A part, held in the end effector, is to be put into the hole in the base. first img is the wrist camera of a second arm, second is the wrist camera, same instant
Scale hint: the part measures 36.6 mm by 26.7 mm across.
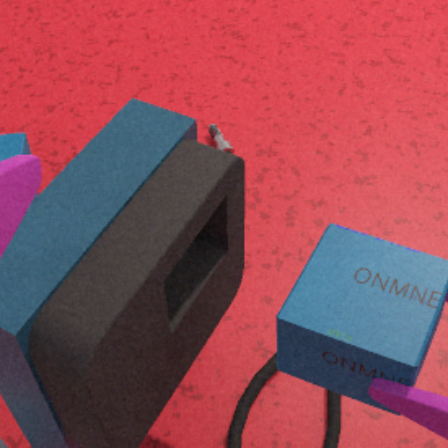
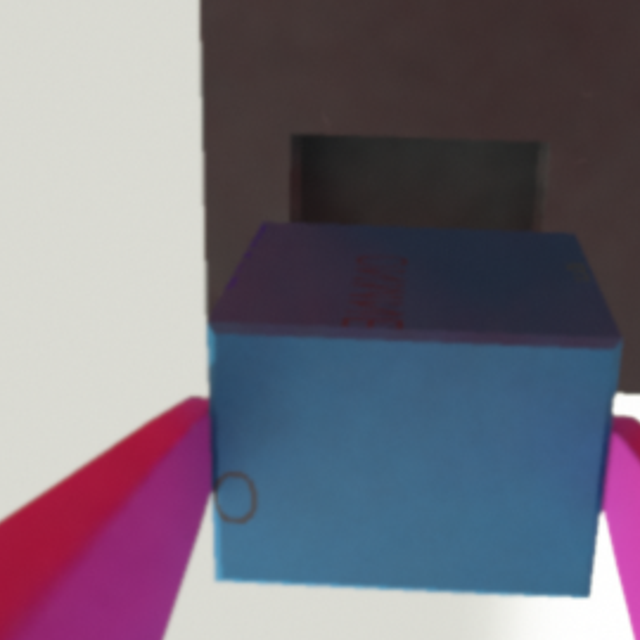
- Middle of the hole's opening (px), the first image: (198, 264)
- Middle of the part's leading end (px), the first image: (302, 296)
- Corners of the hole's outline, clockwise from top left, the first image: (227, 194), (227, 250), (170, 334), (163, 281)
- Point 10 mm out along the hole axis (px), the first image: (227, 276)
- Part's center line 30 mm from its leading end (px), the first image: (401, 330)
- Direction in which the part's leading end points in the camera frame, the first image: [-0.89, -0.28, 0.36]
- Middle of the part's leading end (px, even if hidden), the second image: (413, 333)
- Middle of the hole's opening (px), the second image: (415, 233)
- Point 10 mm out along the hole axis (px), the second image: (415, 246)
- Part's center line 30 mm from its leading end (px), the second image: (408, 432)
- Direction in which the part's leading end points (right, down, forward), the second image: [0.05, -0.40, 0.91]
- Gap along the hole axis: 34 mm
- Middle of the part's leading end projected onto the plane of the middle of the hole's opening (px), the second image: (415, 272)
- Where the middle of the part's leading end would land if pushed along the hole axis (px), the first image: (197, 253)
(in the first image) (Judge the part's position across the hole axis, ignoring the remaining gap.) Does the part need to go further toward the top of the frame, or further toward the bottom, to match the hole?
Further toward the bottom
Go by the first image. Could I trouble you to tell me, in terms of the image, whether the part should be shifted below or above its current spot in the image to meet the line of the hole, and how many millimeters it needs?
Below, 3 mm
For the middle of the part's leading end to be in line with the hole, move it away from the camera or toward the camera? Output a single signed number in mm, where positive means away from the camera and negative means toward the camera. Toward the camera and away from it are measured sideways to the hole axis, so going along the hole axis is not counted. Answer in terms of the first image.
5
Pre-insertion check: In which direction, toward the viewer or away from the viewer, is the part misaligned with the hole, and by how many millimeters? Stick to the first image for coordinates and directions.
Toward the viewer, 5 mm
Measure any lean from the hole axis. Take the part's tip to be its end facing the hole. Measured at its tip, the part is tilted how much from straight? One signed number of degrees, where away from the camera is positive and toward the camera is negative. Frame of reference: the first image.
+3°
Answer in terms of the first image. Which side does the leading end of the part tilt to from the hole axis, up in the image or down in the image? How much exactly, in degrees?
Down, 2°
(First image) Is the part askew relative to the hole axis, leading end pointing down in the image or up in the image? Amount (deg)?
Down, 2°
